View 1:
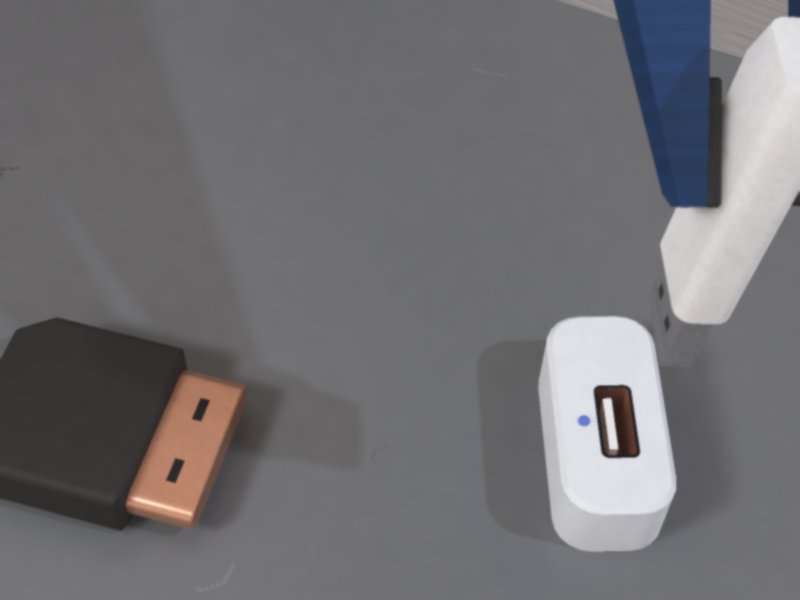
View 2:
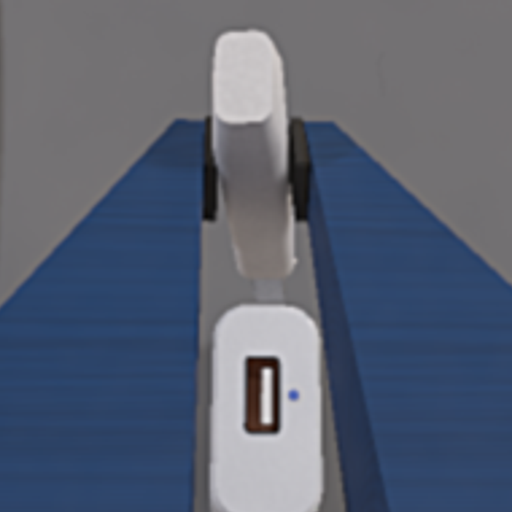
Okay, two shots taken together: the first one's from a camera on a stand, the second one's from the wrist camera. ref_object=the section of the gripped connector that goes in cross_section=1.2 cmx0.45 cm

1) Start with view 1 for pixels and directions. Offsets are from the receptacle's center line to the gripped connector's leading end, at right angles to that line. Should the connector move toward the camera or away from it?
away

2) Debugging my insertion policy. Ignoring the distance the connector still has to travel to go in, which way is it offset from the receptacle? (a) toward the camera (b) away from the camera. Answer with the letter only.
a

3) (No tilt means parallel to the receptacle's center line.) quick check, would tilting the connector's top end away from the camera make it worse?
yes

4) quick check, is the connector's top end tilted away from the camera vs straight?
yes

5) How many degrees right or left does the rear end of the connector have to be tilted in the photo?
5° left.

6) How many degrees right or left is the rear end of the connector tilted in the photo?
5° right.

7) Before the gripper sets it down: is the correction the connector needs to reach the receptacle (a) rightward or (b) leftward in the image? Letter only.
b

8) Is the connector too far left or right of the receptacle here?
right
